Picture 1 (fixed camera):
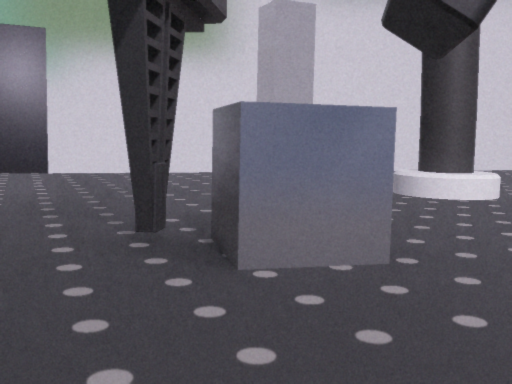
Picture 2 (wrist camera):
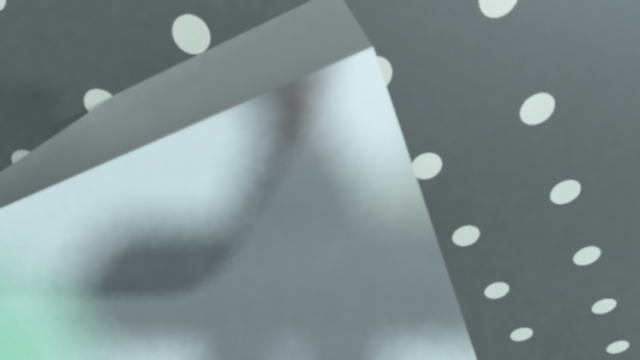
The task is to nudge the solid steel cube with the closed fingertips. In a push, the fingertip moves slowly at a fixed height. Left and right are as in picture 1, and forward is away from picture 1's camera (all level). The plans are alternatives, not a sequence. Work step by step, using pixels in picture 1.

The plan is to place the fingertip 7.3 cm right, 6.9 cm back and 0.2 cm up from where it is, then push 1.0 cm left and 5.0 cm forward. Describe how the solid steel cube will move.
Center of mass: [293, 180]
Path: [347, 267] to [300, 236]
The line of the push goes through the center of mass.
That leaves almost no lever to turn it.
Answer: It slides along with almost no turn.

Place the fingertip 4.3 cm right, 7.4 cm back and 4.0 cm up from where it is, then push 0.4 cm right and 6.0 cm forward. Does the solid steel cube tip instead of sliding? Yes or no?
Center of mass: [293, 180]
Path: [249, 138] to [261, 138]
The push is 4.6 cm up, and the edge of the base is 3.4 cm past the center of mass.
Tipping takes table friction over about 0.7, and most tables have less.
Answer: No

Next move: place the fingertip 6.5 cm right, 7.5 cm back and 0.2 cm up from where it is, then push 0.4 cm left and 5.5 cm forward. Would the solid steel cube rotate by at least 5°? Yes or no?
Center of mass: [293, 180]
Path: [324, 271] to [297, 236]
The line of the push goes through the center of mass.
That leaves almost no lever to turn it.
Answer: No
